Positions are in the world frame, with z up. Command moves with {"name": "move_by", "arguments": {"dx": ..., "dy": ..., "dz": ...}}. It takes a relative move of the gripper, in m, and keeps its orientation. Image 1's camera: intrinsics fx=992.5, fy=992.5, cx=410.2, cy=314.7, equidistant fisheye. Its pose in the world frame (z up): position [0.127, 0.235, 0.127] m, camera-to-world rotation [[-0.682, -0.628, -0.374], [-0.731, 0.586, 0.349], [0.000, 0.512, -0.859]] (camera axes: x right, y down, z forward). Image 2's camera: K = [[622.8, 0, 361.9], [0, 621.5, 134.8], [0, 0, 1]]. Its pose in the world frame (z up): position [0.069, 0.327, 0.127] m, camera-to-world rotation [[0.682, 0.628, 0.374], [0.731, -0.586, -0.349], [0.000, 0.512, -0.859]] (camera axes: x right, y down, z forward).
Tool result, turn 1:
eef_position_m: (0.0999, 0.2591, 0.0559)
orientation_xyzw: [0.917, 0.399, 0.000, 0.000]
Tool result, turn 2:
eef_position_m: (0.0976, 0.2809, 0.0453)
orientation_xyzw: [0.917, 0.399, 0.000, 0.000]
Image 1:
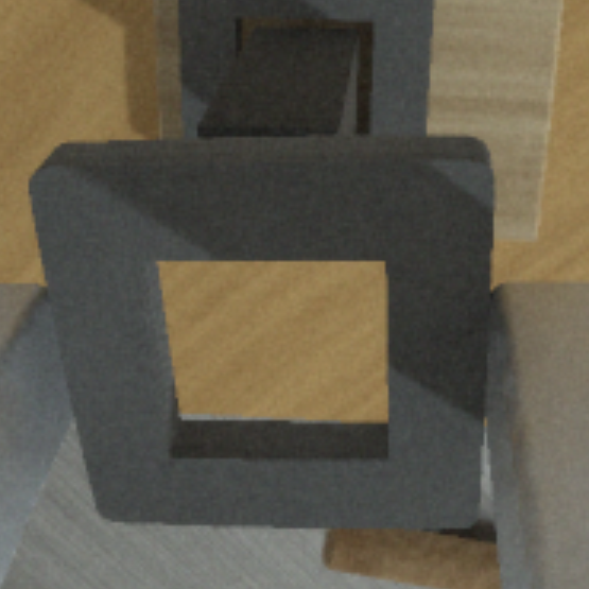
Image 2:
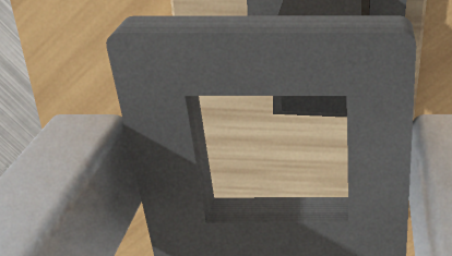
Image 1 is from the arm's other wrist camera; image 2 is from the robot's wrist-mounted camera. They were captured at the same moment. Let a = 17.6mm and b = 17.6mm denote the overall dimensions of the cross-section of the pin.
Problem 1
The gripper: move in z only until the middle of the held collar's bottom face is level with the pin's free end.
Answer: {"name": "move_by", "arguments": {"dx": 0.0000, "dy": 0.0000, "dz": -0.0268}}
